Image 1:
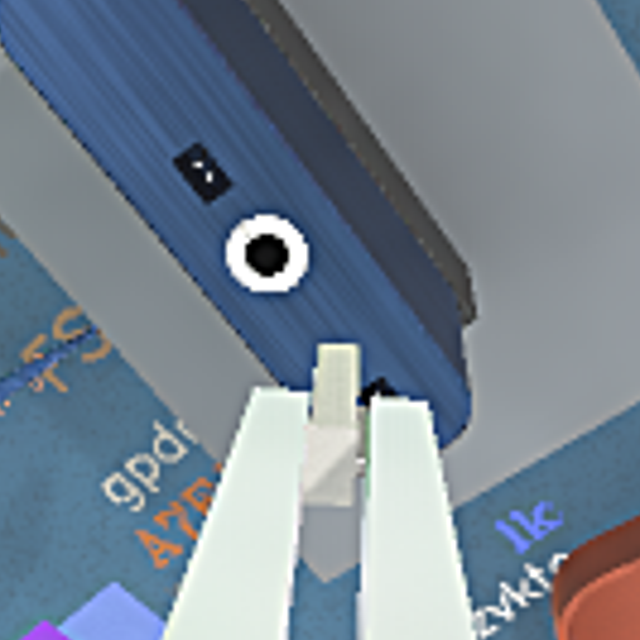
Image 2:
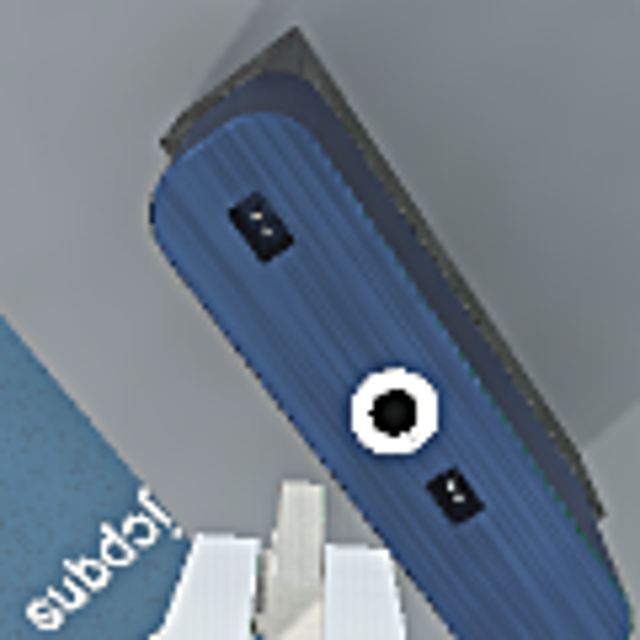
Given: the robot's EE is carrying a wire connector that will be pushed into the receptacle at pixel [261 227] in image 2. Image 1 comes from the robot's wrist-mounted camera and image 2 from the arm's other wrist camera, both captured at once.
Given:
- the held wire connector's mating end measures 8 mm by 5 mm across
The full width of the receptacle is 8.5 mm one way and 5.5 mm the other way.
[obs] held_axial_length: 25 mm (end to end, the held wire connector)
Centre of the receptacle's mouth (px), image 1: [383, 403]
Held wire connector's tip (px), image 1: [336, 372]
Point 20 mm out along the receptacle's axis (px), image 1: [383, 462]
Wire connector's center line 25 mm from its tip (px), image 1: [330, 466]
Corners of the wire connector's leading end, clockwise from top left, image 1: [319, 341], [359, 344], [354, 401], [315, 398]
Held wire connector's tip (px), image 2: [300, 514]
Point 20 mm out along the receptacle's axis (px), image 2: [252, 266]
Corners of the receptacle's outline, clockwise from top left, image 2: [224, 212], [258, 187], [297, 242], [263, 266]
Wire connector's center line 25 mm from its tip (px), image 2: [292, 627]
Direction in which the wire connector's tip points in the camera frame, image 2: [0.02, -0.49, 0.87]
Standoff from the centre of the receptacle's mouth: 0.0383 m
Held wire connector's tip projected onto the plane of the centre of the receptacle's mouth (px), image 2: [308, 398]
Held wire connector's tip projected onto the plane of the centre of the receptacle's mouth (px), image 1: [345, 268]
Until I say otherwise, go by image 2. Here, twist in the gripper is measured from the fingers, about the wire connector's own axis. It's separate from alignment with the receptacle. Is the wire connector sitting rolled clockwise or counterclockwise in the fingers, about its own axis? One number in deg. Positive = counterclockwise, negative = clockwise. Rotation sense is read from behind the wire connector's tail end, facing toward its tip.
0
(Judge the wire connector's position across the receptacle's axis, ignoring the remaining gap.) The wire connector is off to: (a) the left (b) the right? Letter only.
b
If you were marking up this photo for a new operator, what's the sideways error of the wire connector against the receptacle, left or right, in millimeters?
Right, 9.3 mm
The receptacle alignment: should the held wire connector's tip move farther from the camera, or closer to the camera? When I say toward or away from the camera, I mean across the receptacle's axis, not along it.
Closer
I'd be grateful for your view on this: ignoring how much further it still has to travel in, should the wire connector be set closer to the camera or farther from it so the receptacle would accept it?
closer
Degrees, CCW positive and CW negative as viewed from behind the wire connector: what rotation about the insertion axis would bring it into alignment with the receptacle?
40°
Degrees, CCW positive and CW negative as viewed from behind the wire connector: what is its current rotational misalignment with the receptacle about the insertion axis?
-40°
